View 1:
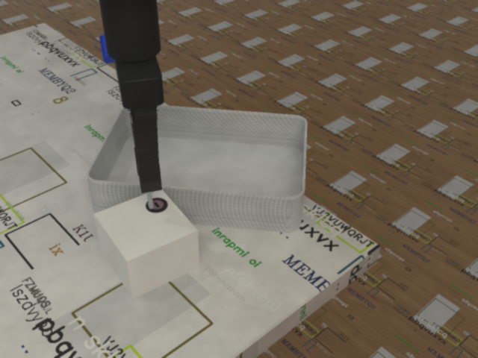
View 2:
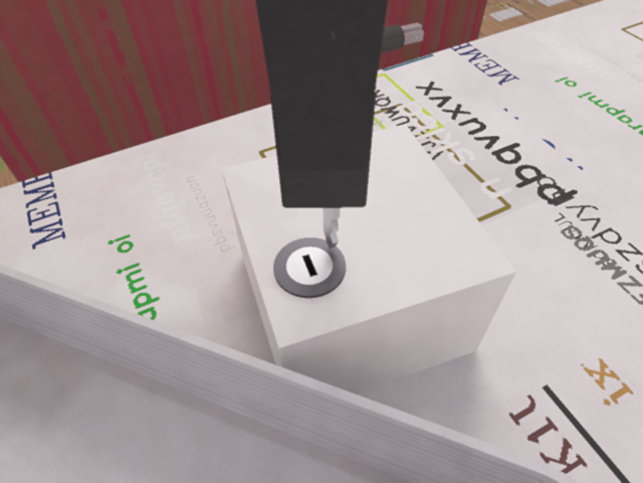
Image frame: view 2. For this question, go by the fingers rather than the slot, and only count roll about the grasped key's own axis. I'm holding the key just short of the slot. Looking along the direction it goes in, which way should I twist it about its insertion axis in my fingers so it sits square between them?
Clockwise

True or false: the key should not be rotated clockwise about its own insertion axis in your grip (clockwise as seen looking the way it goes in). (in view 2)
False

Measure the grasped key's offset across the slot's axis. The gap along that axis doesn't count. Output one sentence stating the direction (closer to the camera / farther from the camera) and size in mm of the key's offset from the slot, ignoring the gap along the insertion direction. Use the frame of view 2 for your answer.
The key is 6.0 mm farther from the camera.

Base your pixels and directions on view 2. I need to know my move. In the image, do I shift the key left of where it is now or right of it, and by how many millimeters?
Left of it, 6.9 mm

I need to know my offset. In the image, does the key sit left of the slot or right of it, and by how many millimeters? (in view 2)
Right of it, 6.9 mm

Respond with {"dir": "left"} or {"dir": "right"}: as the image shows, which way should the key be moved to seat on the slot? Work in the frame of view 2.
{"dir": "left"}
